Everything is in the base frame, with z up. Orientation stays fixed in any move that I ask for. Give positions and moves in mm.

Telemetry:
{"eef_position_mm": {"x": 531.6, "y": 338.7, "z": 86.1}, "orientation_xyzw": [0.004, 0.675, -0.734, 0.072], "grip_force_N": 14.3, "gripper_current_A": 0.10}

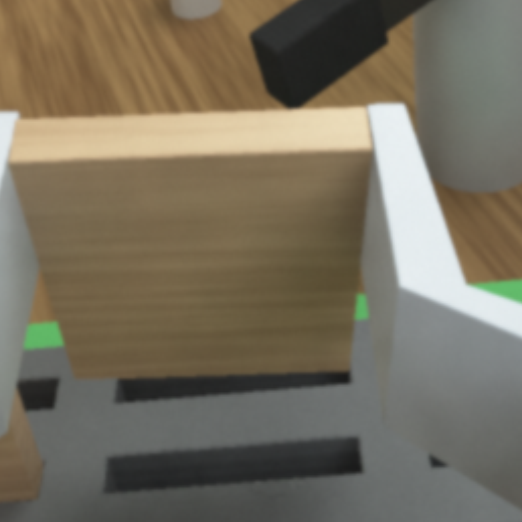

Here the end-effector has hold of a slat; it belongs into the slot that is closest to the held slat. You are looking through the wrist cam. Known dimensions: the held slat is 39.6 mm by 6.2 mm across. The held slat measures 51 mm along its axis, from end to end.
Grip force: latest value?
14.3 N
